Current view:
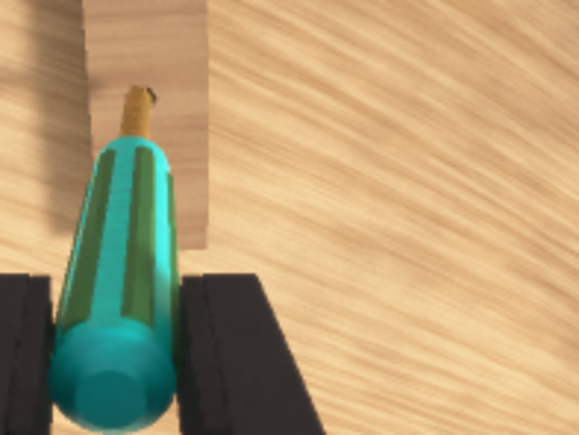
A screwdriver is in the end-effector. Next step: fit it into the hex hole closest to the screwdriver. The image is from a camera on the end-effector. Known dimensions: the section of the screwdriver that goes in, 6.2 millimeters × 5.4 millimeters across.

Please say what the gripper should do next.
Tilt the screwdriver's back end 3 degrees to the right and 5 degrees away from the viewer, pivoting on its leading end. Roll it 3 degrees anticlockwise, as seen from its back end. Shift the screwdriver 0.8 mm to the right and 3.5 mm away from the viewer. Then push it straight in.
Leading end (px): (138, 96)
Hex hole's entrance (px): (142, 99)
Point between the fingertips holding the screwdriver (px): (115, 327)
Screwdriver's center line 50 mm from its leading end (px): (132, 155)
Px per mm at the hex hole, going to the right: 3.9
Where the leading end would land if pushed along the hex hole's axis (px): (137, 87)
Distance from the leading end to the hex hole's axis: 3.6 mm
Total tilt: 6 degrees
